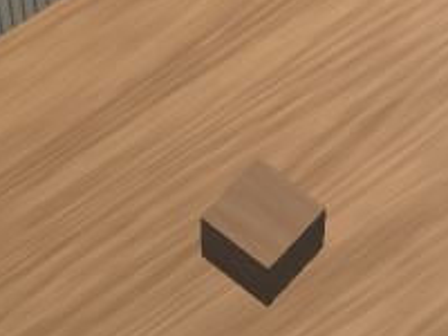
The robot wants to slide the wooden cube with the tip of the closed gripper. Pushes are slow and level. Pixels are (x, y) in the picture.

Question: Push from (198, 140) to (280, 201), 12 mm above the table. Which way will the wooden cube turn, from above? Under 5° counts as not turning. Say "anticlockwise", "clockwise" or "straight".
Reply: clockwise
